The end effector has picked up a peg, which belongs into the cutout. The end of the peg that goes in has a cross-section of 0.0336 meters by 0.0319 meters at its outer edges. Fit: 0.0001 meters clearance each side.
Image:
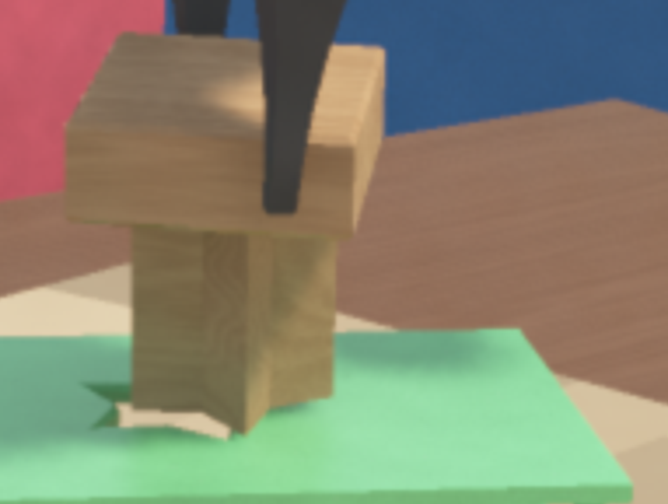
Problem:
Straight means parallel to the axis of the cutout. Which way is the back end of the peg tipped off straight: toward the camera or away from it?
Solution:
The back end is tipped toward the camera.
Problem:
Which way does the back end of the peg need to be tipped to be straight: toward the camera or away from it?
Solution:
The back end needs to be tipped away from the camera.
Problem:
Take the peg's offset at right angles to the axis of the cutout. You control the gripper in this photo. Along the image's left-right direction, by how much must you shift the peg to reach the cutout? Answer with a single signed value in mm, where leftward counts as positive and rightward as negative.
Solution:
+7.8 mm
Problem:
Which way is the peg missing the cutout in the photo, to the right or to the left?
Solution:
It's missing it to the right.
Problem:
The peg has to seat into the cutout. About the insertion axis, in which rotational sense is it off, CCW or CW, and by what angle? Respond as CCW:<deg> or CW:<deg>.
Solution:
CW:15.9
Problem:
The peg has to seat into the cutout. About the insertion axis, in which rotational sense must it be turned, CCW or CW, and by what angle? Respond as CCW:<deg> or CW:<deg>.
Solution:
CCW:15.9
